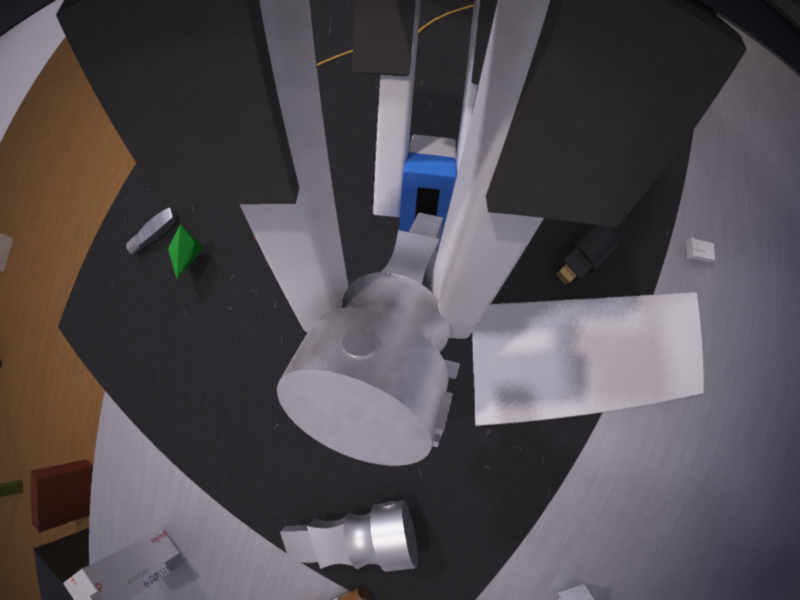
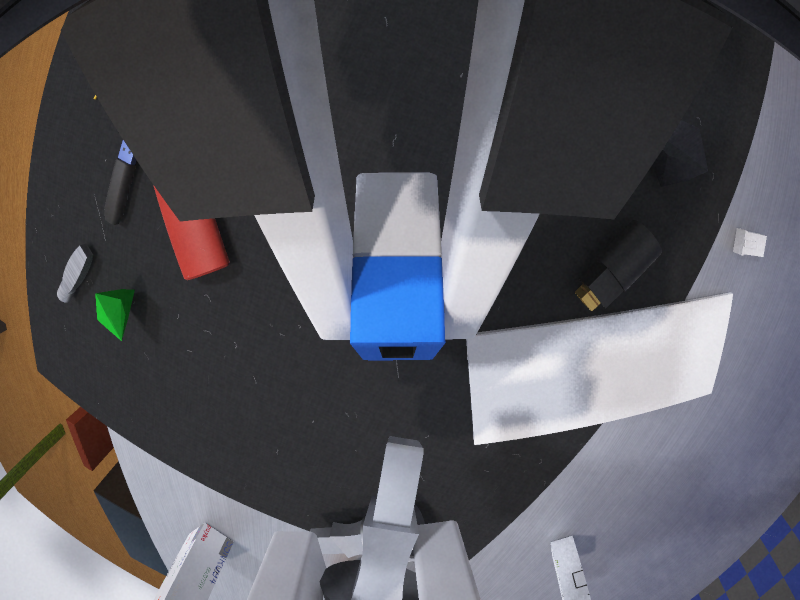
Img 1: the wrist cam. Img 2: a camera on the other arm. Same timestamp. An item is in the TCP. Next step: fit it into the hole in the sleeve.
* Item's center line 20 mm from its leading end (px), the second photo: (392, 510)

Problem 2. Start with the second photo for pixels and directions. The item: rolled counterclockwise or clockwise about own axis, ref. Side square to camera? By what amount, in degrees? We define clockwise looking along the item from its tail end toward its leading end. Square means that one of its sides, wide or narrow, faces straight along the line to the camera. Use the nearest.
1.9° clockwise
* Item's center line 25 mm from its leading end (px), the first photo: (411, 281)
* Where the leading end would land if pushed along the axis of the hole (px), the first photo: (430, 207)
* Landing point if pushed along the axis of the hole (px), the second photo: (403, 351)
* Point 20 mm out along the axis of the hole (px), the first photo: (423, 238)

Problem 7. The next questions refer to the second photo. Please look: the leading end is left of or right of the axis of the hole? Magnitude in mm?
2 mm right

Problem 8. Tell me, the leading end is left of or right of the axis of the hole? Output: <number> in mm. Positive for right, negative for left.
2
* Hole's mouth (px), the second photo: (397, 352)
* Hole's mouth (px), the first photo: (426, 211)

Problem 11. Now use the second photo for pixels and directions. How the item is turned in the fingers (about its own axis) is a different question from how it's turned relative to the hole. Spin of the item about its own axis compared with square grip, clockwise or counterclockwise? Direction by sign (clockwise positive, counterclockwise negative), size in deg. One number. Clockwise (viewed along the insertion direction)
0.3

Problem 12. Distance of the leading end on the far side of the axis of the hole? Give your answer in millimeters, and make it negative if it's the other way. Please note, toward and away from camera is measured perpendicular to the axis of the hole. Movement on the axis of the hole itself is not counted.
-3
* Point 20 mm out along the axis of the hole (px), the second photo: (398, 423)
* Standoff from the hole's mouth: 25 mm

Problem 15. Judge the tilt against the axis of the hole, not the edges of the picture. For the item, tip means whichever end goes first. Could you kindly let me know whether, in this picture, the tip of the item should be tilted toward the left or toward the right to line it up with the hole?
The tip should be tilted toward the left.
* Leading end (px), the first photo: (428, 240)
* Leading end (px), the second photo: (404, 441)
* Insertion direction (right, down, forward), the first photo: [0.11, -0.71, 0.70]
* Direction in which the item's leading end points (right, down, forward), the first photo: [0.28, -0.66, 0.70]
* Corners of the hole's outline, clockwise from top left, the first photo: (417, 186), (440, 189), (434, 235), (413, 232)

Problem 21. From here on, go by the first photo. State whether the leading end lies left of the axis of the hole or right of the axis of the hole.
Right

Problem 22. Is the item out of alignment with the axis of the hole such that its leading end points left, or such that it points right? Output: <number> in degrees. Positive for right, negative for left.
10.0

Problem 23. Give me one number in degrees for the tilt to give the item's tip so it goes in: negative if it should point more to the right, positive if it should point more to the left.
+10.0°
